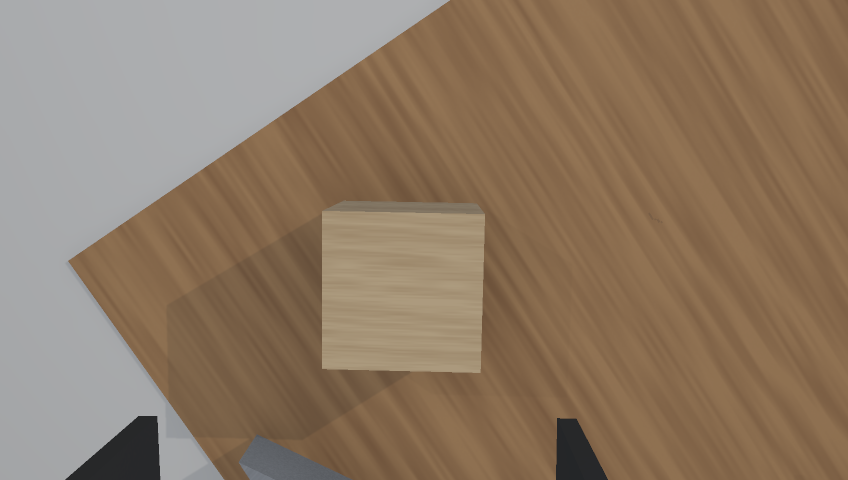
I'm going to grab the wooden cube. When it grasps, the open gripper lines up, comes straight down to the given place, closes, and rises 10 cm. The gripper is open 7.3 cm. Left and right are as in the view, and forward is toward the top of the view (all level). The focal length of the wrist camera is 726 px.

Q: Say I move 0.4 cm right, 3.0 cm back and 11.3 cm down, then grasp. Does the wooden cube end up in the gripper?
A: No

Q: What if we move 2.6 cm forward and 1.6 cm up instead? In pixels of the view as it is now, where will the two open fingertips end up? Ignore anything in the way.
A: [116, 360] and [574, 361]
